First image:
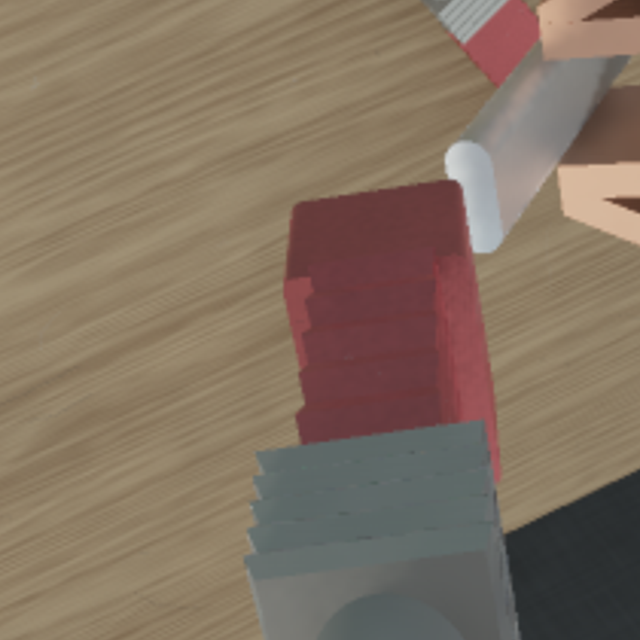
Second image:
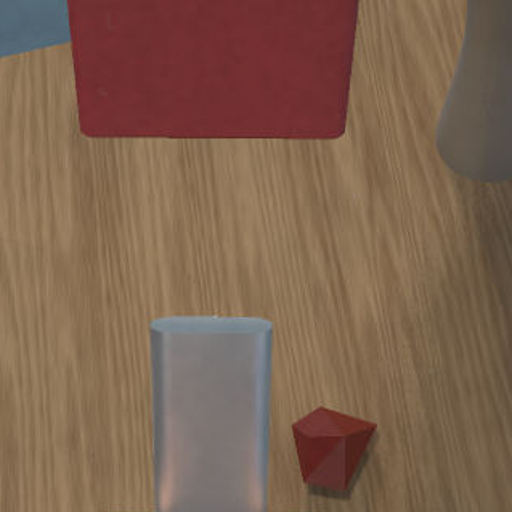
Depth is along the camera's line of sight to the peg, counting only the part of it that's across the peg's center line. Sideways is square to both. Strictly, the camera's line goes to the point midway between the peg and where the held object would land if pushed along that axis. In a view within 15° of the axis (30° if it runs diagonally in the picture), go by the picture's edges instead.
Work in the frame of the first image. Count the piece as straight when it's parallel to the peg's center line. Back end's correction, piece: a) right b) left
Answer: b

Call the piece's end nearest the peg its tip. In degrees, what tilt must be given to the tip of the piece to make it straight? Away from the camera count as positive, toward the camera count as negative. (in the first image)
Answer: -14.7°
